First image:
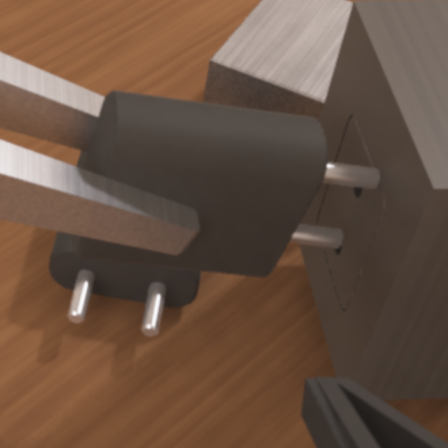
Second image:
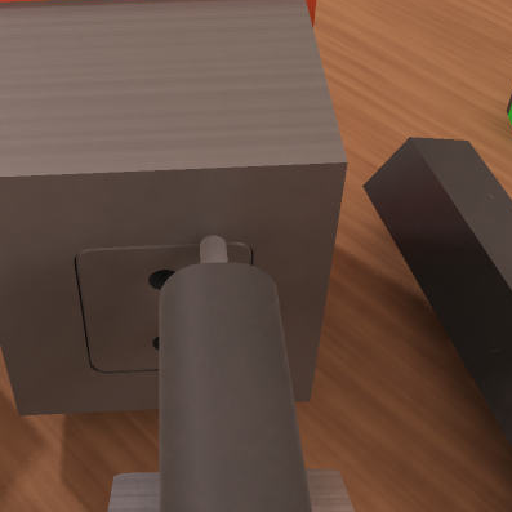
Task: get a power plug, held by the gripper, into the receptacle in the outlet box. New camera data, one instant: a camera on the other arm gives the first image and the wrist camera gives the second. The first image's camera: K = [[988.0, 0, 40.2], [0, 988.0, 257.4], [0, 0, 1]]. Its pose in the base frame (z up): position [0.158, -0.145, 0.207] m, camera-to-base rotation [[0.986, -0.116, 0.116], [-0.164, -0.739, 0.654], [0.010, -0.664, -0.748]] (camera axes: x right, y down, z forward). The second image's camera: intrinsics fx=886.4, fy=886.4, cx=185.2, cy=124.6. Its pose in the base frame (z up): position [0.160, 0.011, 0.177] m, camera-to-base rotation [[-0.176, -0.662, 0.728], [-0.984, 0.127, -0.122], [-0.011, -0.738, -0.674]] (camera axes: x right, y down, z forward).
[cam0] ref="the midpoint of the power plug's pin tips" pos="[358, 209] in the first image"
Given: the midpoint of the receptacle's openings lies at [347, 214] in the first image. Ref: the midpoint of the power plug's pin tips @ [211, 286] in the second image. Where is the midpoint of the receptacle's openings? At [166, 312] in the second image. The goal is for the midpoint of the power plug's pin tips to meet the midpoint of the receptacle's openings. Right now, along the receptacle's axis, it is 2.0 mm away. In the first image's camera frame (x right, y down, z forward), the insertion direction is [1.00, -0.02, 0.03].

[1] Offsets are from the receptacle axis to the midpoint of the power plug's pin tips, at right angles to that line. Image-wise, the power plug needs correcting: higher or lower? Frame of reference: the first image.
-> Lower

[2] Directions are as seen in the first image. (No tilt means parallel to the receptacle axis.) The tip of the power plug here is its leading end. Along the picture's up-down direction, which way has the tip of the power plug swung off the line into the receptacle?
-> Downward

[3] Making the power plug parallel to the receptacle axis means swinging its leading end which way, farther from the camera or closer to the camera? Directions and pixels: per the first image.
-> closer

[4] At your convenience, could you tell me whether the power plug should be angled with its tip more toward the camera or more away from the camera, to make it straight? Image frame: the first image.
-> Toward

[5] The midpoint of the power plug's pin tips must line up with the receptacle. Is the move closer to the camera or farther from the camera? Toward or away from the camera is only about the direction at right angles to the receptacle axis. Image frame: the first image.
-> farther

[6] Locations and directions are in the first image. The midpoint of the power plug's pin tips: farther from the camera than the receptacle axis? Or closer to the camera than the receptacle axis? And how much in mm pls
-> closer, 13 mm

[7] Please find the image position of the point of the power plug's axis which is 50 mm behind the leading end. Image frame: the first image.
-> [134, 182]

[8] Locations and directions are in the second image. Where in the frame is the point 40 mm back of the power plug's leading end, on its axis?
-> [226, 493]

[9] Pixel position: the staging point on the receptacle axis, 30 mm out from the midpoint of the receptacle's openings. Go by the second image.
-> [172, 472]

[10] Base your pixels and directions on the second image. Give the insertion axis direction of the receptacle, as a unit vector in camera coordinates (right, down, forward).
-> [-0.05, -0.67, 0.74]

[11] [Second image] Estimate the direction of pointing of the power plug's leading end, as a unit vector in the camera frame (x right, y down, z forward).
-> [-0.02, -0.54, 0.84]

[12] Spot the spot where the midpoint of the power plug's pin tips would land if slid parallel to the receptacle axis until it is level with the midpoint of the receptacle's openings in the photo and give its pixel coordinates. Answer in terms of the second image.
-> [211, 276]

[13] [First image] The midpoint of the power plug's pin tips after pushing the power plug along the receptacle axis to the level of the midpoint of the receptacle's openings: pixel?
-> [367, 209]

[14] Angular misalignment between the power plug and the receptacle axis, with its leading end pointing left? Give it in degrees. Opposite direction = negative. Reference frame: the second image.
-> -1
